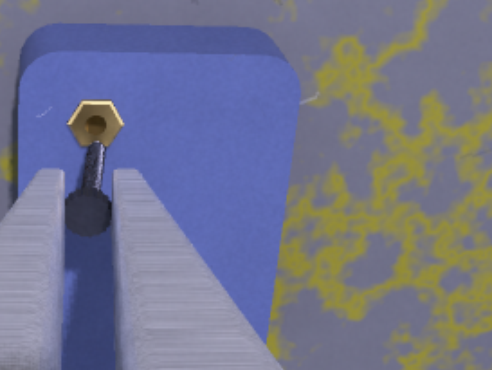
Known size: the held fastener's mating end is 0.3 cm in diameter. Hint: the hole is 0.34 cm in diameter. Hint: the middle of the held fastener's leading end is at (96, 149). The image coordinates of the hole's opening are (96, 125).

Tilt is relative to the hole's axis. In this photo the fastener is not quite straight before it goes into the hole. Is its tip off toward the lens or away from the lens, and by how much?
Toward the lens, 5°
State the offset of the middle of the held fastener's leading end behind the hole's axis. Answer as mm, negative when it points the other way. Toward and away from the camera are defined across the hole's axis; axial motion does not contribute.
3.5
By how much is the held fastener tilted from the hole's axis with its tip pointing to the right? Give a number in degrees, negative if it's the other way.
8
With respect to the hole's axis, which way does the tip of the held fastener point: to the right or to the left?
Right
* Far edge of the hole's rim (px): (97, 134)
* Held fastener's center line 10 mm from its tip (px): (92, 181)
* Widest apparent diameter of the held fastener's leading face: 19 px
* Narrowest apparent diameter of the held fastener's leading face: 16 px
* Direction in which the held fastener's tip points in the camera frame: [0.08, -0.55, 0.83]
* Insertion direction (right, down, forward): [-0.05, -0.46, 0.89]
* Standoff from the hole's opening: 1.3 mm
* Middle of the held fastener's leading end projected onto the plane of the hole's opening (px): (96, 145)
